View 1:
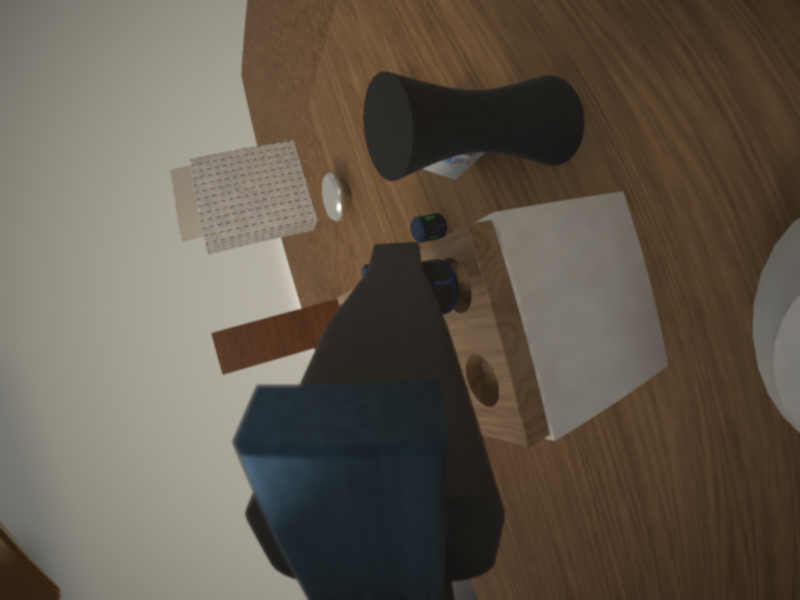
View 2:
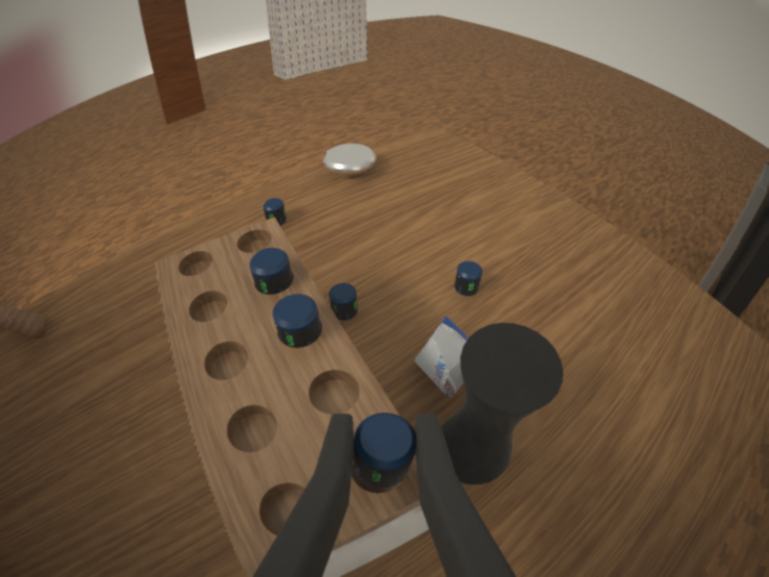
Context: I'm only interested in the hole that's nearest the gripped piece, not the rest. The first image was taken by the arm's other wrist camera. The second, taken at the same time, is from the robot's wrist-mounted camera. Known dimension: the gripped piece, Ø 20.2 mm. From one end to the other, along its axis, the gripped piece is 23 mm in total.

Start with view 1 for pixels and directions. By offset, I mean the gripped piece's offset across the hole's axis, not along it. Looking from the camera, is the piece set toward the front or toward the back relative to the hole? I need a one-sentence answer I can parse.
It is set toward the front.
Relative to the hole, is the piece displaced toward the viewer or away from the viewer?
Toward the viewer
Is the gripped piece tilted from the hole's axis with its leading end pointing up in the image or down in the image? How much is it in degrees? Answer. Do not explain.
5° down
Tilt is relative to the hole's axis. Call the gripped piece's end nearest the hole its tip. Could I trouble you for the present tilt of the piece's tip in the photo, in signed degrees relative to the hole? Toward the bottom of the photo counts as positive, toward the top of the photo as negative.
+5°
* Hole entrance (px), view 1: (454, 285)
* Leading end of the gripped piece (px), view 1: (446, 285)
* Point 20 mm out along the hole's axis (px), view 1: (407, 299)
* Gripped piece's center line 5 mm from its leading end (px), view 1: (434, 287)
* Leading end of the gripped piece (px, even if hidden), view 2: (381, 463)
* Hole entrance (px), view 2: (378, 466)
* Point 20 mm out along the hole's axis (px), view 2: (377, 447)
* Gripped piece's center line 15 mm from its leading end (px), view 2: (384, 447)
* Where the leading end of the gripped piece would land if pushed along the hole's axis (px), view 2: (381, 467)
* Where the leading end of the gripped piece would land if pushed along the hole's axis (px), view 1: (455, 283)
